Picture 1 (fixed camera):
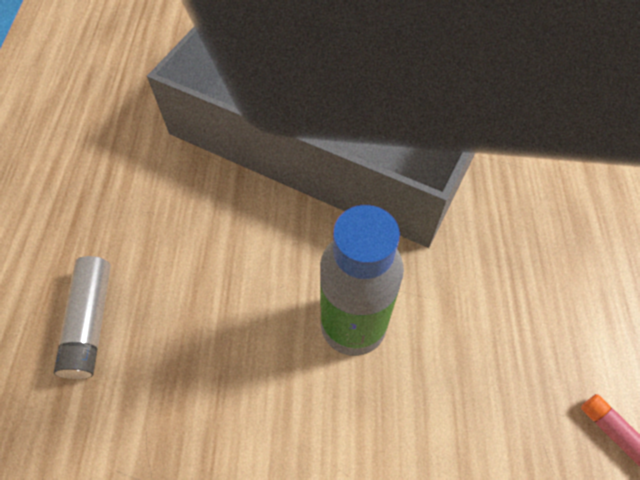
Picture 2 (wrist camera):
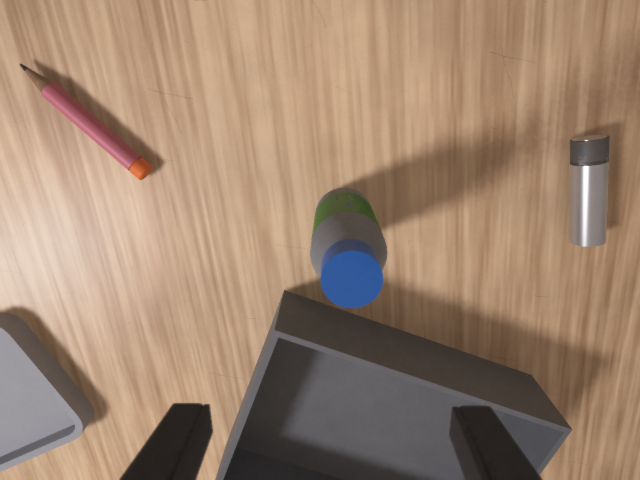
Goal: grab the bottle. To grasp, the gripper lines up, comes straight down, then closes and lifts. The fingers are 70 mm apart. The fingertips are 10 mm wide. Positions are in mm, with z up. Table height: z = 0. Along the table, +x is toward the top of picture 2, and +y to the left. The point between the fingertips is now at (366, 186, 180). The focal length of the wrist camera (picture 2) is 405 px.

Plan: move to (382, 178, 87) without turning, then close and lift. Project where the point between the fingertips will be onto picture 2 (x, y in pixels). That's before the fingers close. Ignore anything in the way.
(346, 256)

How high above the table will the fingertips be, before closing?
87 mm

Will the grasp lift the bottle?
Yes.

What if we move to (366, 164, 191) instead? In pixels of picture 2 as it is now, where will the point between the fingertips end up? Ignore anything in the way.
(412, 449)

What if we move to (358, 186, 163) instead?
(329, 400)
